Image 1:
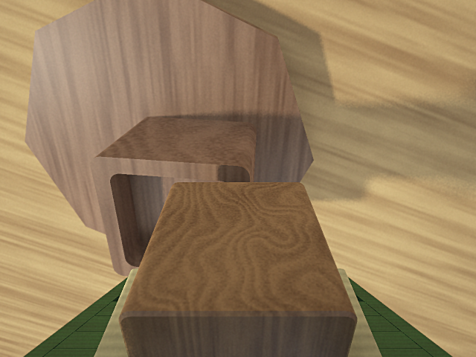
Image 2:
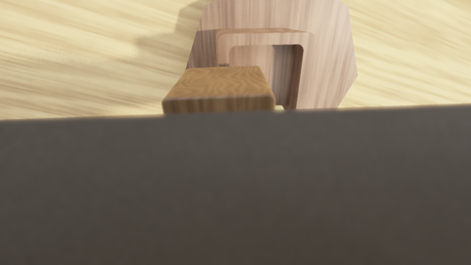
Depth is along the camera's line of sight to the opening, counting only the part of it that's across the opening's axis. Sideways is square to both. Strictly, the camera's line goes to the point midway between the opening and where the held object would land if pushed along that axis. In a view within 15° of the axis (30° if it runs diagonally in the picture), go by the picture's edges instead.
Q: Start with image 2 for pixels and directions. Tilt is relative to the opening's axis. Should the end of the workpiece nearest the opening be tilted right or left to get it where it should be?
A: left
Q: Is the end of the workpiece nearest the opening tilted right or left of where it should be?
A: right
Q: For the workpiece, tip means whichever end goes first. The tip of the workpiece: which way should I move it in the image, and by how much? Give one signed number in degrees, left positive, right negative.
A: 5°
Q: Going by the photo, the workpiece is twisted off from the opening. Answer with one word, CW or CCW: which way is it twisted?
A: CCW
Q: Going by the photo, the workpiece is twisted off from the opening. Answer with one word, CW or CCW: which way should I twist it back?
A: CW
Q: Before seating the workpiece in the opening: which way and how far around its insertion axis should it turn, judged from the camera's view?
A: clockwise 2°
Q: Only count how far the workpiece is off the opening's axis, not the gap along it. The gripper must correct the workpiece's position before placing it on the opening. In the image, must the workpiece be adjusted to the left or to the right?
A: To the right
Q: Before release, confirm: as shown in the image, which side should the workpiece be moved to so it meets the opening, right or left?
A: Right
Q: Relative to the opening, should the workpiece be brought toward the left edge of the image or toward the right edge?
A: It should be brought toward the right edge.
